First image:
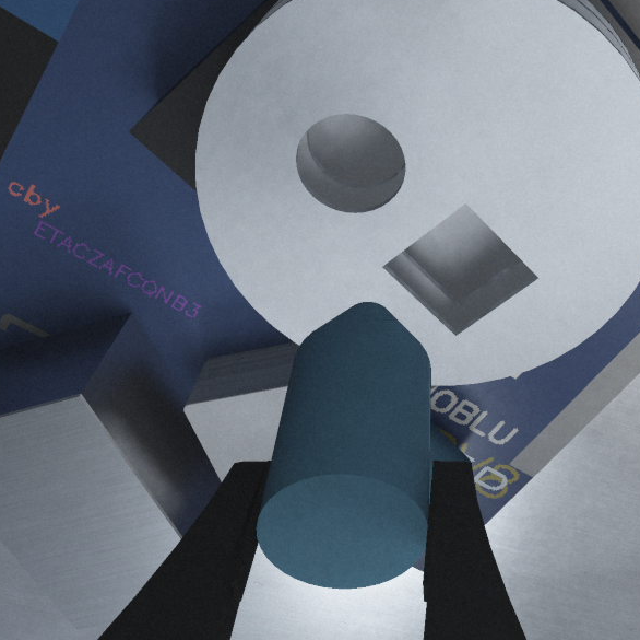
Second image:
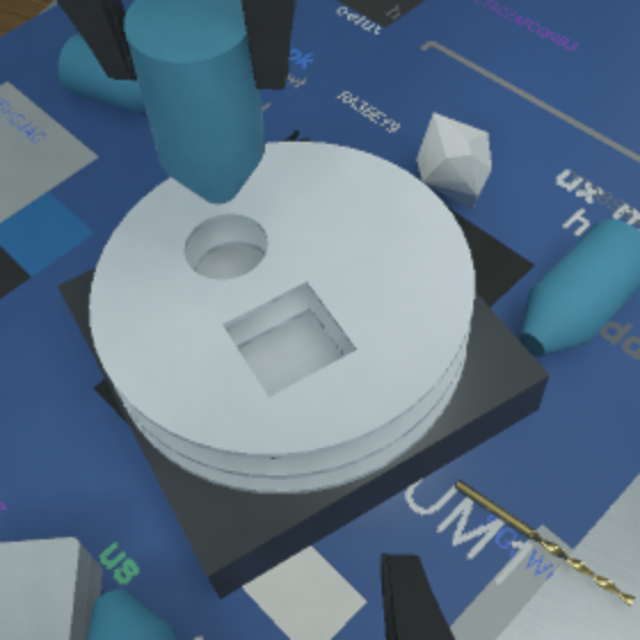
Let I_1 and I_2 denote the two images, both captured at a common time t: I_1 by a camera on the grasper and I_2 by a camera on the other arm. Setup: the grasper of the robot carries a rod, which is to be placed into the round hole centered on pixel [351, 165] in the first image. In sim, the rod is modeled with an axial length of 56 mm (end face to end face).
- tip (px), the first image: [368, 321]
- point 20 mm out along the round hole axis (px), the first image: [338, 201]
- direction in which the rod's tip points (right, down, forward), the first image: [-0.05, -0.51, 0.86]
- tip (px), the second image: [219, 189]
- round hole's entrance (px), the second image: [226, 246]
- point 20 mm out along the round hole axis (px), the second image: [216, 205]
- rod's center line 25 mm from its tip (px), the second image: [207, 123]
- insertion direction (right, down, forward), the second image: [0.06, 0.56, 0.83]
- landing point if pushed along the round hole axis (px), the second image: [242, 287]
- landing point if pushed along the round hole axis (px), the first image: [391, 220]

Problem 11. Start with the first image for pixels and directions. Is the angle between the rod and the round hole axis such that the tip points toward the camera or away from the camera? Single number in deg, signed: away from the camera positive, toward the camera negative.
-1

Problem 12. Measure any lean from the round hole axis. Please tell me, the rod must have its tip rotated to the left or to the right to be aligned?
To the right.

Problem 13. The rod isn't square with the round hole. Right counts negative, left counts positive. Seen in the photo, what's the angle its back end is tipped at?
-3°

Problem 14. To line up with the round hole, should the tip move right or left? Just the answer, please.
left

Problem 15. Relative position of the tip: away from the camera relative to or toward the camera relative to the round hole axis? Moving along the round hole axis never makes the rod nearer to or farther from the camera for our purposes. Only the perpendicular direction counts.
away

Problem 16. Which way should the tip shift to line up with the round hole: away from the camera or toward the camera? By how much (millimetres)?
toward, 12 mm
